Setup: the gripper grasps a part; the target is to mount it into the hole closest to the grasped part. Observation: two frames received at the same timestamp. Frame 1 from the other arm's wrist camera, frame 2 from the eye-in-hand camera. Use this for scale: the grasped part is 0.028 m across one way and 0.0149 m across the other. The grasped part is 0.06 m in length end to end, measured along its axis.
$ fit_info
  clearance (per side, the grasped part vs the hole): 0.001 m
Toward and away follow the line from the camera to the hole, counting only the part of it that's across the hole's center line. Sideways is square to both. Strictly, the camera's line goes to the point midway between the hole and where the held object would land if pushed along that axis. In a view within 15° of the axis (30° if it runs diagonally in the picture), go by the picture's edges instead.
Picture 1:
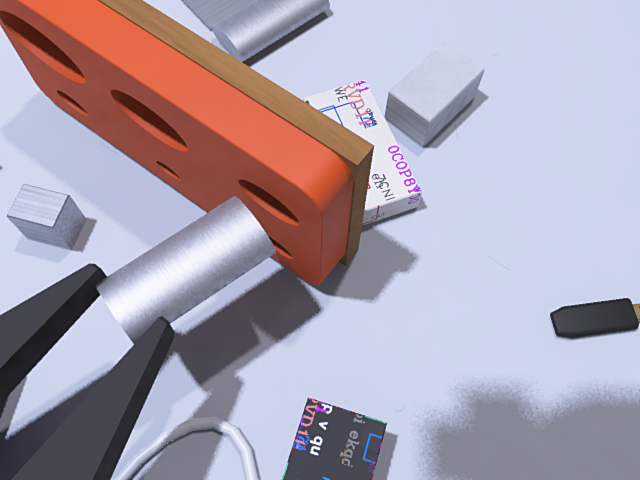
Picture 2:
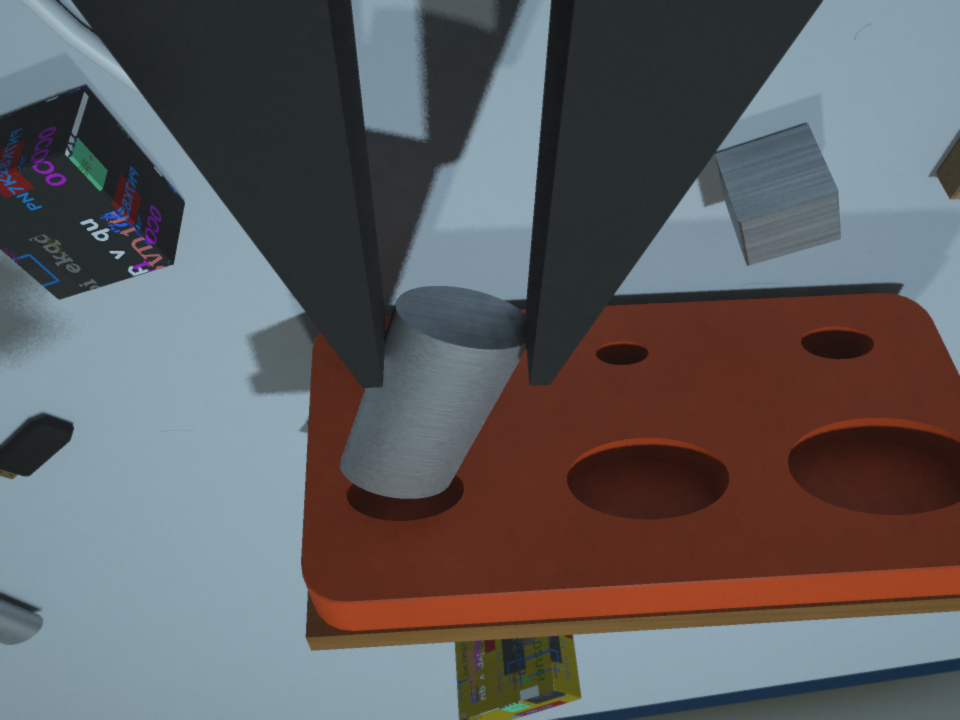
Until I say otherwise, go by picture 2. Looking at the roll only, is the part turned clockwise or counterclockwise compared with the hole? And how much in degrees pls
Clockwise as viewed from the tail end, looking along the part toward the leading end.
3 degrees clockwise

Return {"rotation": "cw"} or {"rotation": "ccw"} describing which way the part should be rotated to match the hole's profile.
{"rotation": "ccw"}

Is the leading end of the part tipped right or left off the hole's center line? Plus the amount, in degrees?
16 degrees left
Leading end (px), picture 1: [254, 224]
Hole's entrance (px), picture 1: [268, 202]
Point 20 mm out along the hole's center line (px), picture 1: [235, 240]
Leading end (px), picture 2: [396, 470]
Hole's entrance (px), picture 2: [405, 490]
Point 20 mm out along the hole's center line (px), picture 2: [400, 450]
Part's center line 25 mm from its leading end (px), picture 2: [421, 415]
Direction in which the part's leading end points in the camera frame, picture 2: [-0.29, 0.58, 0.76]
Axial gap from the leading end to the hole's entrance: 10 mm
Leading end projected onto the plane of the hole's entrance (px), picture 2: [399, 490]
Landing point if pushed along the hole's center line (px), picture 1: [271, 204]

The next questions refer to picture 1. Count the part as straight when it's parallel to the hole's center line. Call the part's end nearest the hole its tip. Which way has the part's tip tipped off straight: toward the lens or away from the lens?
Toward the lens, by 6°.

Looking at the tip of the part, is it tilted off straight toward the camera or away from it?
Toward
